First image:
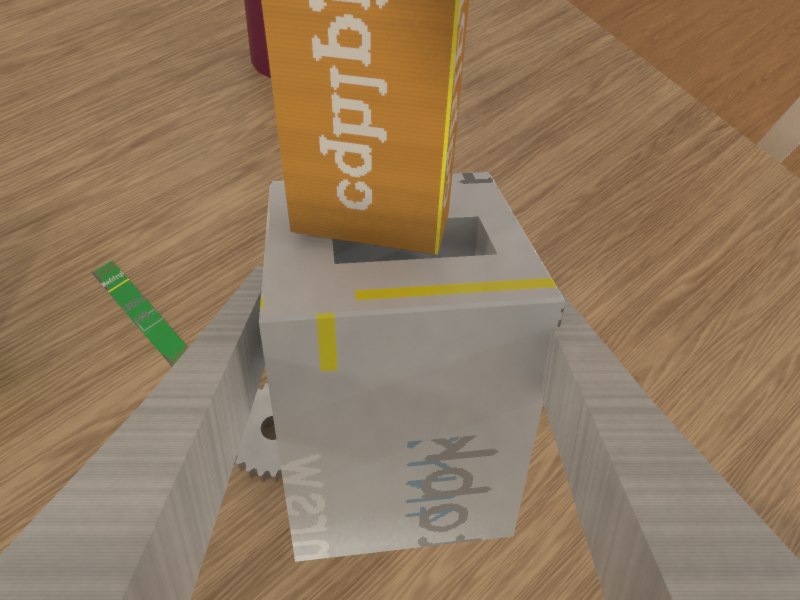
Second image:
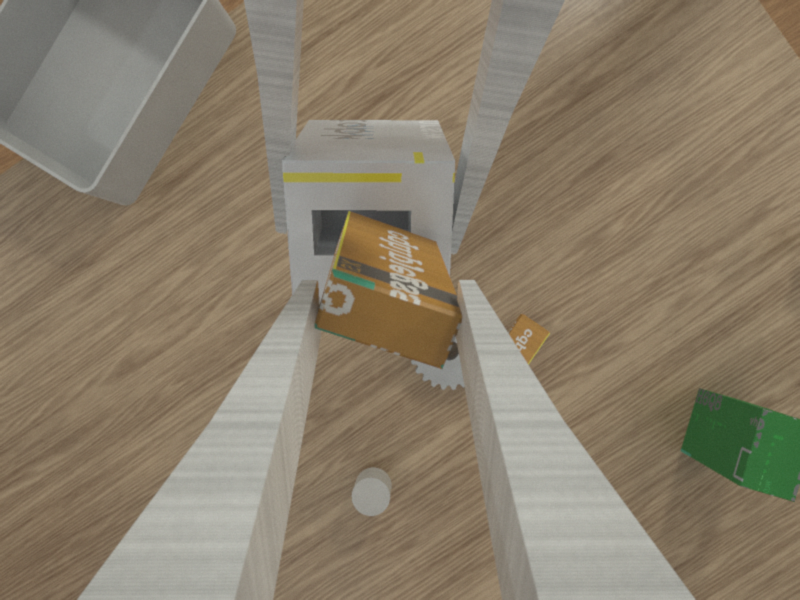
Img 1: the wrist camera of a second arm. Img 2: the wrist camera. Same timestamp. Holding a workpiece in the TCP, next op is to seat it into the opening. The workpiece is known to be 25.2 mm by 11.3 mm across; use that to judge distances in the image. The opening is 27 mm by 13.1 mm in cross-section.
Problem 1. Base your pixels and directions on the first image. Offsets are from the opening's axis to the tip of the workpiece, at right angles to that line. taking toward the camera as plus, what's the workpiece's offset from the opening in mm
-2.1 mm

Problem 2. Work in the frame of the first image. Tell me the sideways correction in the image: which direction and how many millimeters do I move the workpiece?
Right, 6.9 mm

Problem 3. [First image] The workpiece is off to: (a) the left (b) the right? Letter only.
a

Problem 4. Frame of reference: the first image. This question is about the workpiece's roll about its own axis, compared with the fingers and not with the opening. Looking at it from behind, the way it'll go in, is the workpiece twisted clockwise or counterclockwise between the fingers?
clockwise

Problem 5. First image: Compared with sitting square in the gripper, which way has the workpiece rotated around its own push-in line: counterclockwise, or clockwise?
It has rotated clockwise, by 20 degrees.

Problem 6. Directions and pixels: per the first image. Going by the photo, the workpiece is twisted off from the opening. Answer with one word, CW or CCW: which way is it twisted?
CW

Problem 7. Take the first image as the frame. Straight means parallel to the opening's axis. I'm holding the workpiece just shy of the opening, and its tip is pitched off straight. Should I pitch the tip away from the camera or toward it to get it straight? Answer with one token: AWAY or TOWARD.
TOWARD

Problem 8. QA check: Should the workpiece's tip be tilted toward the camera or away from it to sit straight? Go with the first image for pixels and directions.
The tip should be tilted 8° toward the camera.
